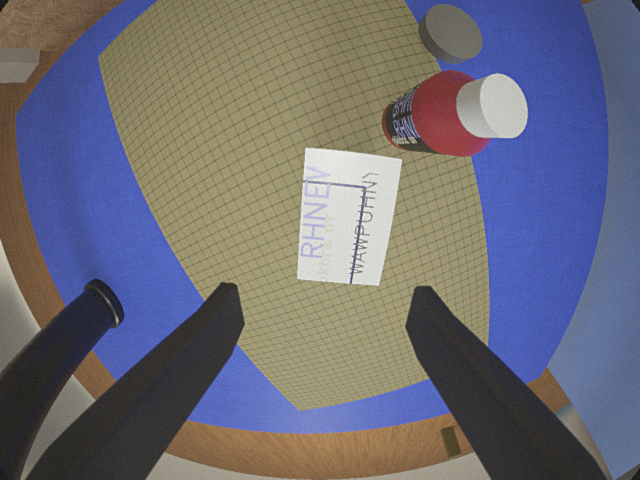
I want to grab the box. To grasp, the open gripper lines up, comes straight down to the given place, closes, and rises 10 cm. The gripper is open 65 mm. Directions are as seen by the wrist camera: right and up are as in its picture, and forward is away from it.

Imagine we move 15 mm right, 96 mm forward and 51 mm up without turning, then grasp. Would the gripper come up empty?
No

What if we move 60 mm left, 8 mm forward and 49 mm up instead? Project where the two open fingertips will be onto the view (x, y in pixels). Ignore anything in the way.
[138, 192] and [256, 183]

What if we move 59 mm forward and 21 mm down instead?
[271, 313] and [374, 314]

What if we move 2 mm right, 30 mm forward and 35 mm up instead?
[262, 220] and [393, 222]

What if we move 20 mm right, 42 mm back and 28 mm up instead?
[265, 230] and [531, 235]
